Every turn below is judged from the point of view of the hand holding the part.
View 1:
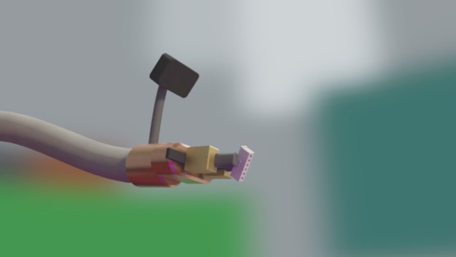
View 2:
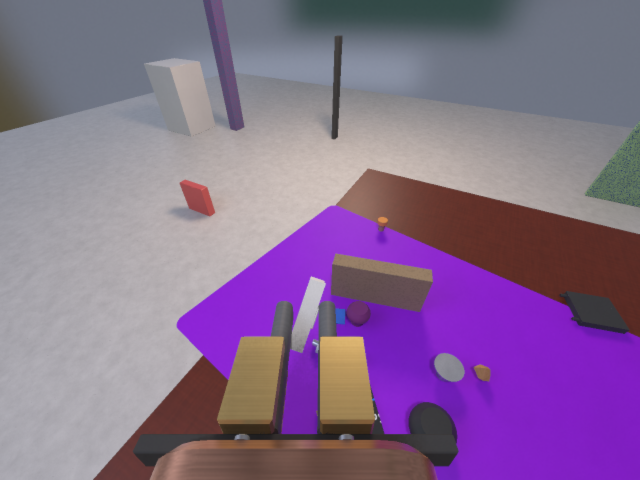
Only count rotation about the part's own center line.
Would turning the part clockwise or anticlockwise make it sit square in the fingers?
anticlockwise
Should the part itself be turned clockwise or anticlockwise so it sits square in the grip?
anticlockwise
